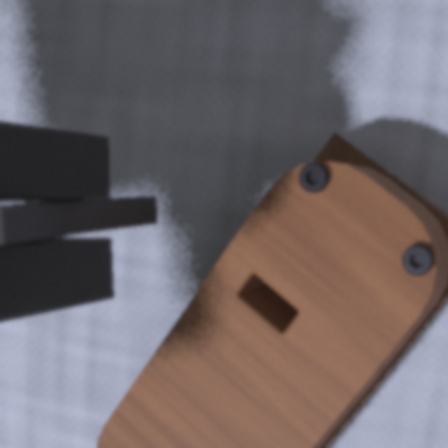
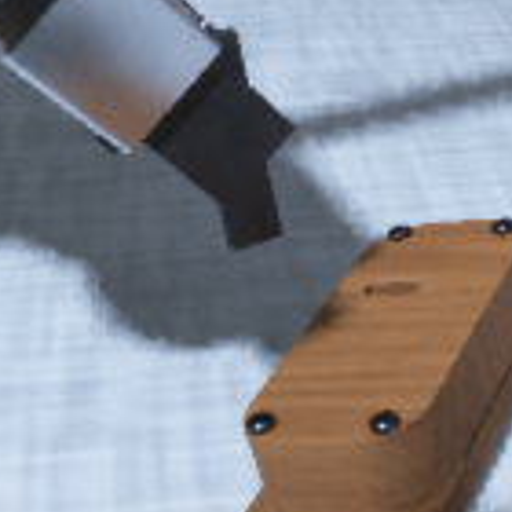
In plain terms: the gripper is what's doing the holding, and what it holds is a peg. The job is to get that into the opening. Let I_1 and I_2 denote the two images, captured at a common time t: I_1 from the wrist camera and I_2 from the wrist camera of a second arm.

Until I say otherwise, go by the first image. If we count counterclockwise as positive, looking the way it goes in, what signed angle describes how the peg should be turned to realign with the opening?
-39°

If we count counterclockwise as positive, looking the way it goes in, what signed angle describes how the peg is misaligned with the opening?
39°

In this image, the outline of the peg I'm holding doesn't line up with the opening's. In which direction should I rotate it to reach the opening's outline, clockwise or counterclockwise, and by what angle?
Clockwise, 39°.

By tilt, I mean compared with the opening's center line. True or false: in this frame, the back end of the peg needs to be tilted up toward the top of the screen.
True

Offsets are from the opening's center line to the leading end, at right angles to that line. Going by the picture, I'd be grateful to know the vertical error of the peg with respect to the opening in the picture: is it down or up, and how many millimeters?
Up, 18.3 mm

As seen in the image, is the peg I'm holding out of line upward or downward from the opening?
upward

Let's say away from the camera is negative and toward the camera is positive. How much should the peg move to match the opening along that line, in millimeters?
+17.4 mm

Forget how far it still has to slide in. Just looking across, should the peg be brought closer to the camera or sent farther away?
closer
